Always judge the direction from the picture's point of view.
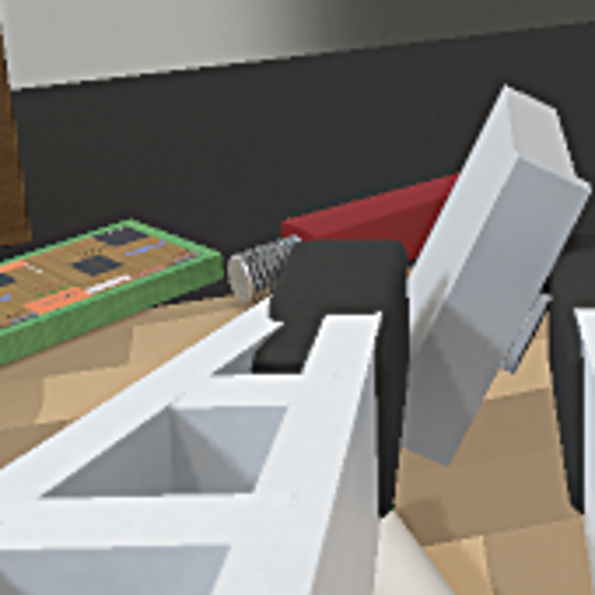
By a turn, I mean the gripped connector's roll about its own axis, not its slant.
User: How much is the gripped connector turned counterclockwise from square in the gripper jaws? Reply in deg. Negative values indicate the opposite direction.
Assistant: -27.1
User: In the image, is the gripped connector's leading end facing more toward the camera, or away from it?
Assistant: away
